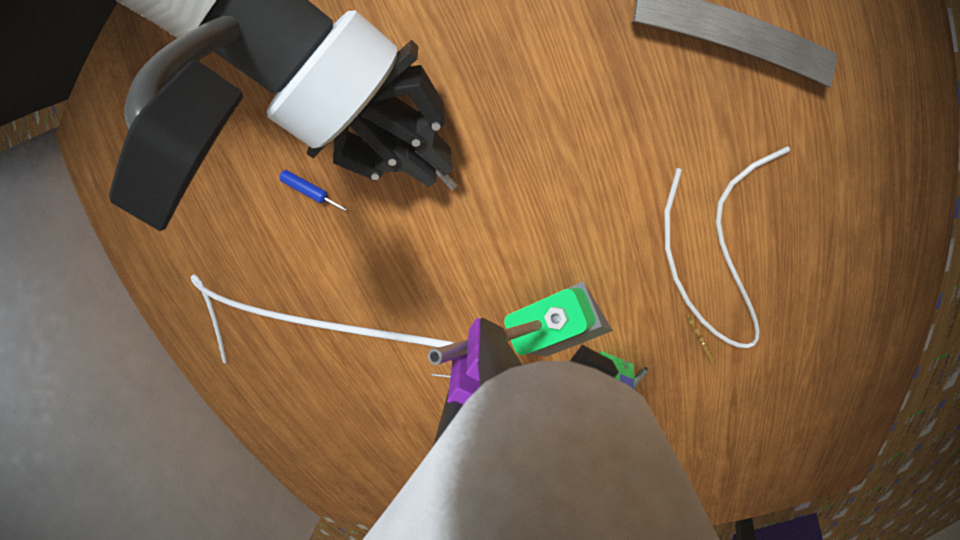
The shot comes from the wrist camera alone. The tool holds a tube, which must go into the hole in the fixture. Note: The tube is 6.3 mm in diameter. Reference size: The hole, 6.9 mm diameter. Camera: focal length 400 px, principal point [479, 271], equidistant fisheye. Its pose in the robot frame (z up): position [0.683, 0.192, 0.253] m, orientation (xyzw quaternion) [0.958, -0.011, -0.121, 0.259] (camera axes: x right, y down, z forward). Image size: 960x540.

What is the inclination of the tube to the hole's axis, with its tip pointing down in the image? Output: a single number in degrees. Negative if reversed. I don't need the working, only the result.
0.0
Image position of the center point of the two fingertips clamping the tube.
[479, 344]
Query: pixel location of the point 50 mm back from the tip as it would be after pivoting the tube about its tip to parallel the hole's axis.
[498, 337]
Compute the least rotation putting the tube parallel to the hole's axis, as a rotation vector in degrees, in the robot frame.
[0, 0, 0]
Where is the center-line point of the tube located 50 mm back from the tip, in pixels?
[498, 337]
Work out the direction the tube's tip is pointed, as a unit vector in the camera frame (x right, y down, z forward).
[0.50, 0.00, 0.87]
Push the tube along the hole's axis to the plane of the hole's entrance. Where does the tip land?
[555, 319]
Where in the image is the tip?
[537, 325]
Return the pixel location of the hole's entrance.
[555, 318]
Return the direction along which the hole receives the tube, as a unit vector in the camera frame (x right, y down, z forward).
[0.50, 0.00, 0.87]
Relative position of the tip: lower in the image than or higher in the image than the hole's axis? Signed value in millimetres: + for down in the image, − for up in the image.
0.5
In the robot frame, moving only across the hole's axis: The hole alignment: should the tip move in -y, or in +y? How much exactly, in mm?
+y, 0.6 mm
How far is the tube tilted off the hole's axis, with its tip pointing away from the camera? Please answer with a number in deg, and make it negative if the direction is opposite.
0.0
